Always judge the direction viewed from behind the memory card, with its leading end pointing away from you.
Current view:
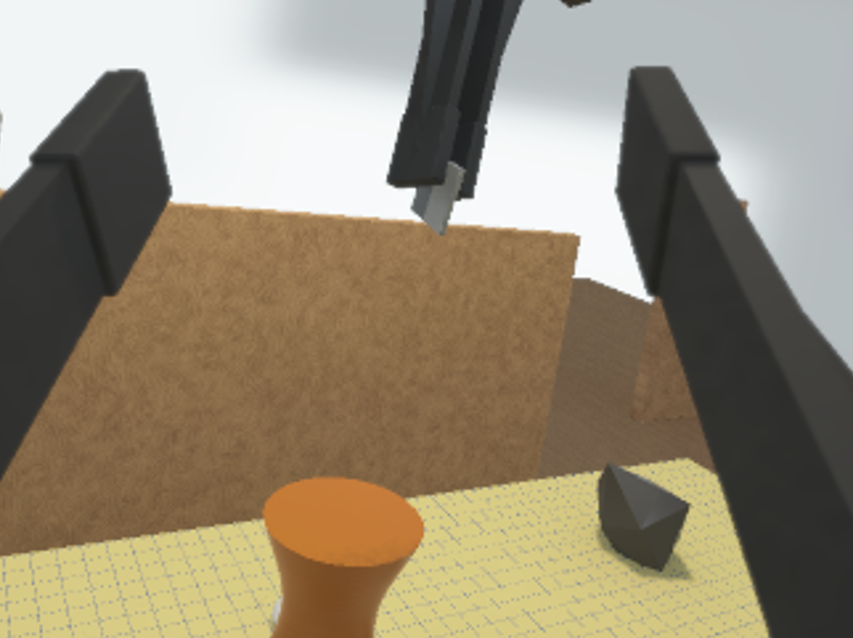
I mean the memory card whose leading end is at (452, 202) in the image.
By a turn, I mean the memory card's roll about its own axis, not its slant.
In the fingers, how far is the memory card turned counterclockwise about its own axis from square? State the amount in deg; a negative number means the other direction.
-13
